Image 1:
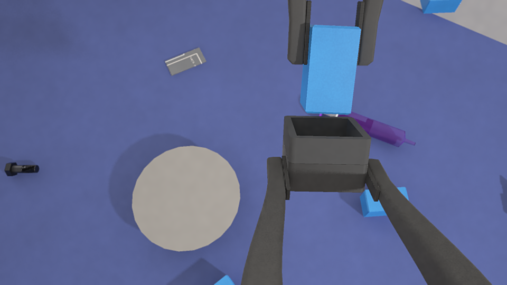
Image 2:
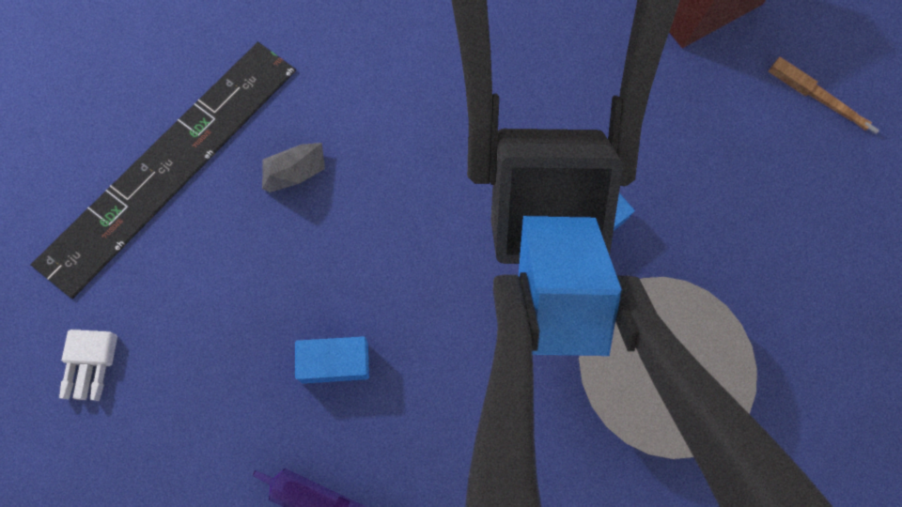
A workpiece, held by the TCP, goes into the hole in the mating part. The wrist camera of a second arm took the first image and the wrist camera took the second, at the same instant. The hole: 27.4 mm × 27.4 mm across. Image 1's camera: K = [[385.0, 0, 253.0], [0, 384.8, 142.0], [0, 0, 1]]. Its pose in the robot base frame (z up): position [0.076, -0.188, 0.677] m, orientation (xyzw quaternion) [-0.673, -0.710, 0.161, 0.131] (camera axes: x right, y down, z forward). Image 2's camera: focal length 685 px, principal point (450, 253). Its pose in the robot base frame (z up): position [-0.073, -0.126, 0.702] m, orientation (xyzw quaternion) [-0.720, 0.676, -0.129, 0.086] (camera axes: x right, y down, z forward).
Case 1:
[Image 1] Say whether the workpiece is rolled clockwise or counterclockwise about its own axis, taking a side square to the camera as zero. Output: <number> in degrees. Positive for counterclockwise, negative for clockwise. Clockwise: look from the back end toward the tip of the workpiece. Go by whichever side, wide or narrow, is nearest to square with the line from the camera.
+11
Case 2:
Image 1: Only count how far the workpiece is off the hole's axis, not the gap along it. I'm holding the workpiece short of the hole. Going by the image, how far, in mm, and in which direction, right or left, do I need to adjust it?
1 mm, right
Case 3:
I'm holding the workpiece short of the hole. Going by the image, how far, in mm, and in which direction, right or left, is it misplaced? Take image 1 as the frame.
1 mm, left
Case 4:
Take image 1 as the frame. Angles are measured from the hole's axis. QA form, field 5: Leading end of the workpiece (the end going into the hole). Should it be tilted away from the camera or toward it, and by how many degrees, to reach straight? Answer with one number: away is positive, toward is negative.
2°
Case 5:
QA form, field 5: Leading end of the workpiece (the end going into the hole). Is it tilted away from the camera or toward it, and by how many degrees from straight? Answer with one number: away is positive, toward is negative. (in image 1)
-2°
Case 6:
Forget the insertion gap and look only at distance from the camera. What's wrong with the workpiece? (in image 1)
Too far from the camera.
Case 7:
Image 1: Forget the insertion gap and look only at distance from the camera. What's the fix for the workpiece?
Move it toward the camera.
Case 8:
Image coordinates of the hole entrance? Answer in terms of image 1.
(324, 126)
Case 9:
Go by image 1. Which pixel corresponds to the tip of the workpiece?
(323, 109)
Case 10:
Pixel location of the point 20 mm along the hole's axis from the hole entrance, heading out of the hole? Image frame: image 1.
(328, 81)
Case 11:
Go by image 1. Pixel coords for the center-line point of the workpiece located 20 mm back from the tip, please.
(328, 65)
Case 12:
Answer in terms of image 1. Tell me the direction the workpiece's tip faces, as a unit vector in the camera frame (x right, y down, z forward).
[-0.04, 0.95, 0.30]
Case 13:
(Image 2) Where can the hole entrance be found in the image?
(557, 213)
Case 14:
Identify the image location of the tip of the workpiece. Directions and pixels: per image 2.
(555, 246)
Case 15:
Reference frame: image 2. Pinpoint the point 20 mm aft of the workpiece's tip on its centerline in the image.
(564, 285)
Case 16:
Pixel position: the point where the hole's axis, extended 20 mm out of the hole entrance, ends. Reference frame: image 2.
(568, 246)
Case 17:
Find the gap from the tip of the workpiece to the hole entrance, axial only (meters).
0.006
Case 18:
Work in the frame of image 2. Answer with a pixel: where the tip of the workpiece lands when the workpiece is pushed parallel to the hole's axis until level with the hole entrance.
(552, 236)
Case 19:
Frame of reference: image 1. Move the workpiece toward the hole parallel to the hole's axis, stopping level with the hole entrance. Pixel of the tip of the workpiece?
(322, 121)
